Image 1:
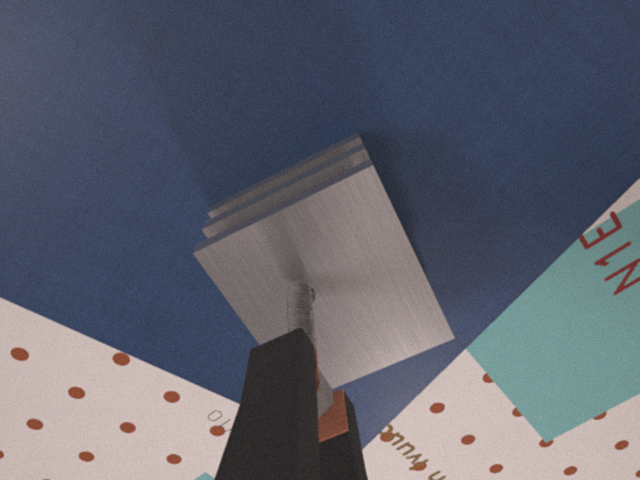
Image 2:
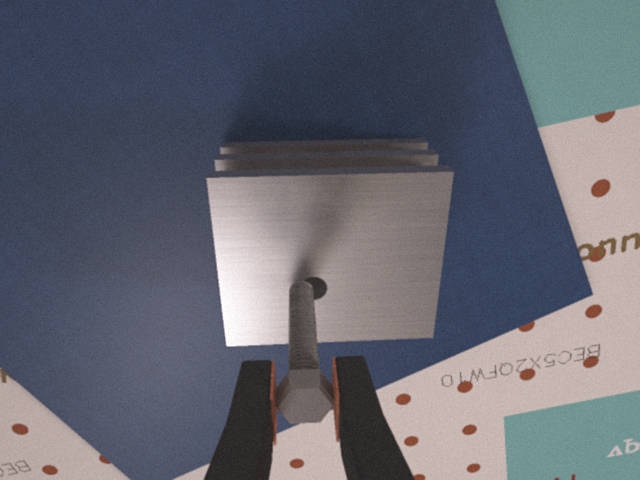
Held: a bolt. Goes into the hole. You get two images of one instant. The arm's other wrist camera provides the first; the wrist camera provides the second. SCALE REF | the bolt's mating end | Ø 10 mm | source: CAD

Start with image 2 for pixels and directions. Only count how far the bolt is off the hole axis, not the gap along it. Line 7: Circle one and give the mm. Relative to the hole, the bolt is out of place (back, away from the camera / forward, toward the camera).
Forward, toward the camera, 2 mm
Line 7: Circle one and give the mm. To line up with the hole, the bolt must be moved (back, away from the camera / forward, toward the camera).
Back, away from the camera, 2 mm
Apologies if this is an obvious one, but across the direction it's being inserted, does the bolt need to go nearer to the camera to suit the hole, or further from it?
further
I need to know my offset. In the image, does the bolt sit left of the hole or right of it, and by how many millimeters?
Left of it, 5 mm
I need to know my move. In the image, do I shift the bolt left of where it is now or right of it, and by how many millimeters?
Right of it, 5 mm
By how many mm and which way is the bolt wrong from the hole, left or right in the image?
5 mm left
